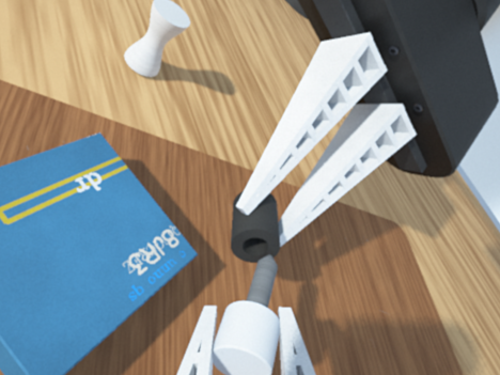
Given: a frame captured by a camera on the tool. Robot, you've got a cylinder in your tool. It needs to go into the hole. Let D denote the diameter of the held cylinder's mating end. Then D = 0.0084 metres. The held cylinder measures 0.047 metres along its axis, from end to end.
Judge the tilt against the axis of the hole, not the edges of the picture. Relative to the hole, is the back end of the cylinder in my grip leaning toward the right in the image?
No

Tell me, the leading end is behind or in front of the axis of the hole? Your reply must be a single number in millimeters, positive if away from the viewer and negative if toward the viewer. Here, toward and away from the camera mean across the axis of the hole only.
4.1
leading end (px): [269, 256]
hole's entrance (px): [255, 246]
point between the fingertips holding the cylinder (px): [247, 311]
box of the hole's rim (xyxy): [242, 237, 268, 255]
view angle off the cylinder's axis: 48°
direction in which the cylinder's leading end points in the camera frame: [0.26, -0.54, 0.80]
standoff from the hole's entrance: 2.0 mm
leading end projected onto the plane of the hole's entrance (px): [269, 253]
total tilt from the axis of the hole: 14°
